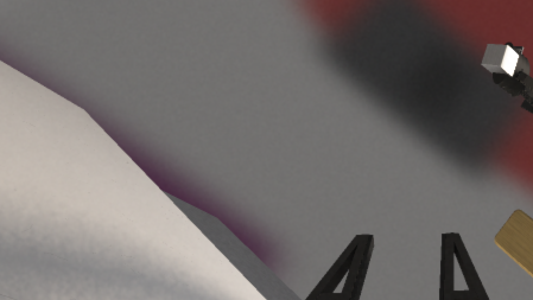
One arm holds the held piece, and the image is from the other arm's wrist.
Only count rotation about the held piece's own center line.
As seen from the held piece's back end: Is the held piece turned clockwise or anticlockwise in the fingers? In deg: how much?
17.5 deg clockwise

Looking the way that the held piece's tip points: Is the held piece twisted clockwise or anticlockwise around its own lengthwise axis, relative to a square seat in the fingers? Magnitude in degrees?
17.5 deg clockwise

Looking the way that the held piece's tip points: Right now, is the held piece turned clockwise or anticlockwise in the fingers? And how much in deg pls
17.5 deg clockwise

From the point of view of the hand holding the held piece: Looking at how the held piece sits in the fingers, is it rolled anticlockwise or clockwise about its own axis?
Clockwise
